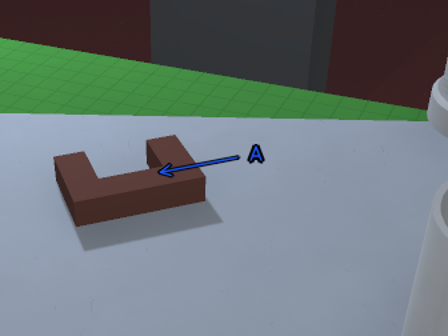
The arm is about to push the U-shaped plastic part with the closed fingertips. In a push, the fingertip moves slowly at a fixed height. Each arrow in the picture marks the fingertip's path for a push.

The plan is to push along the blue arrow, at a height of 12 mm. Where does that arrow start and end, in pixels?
From (237, 157) to (160, 172)

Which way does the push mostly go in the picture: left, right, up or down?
left

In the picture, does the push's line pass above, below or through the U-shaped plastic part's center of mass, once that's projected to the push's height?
Through it

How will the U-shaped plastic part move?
It slides along with almost no turn.
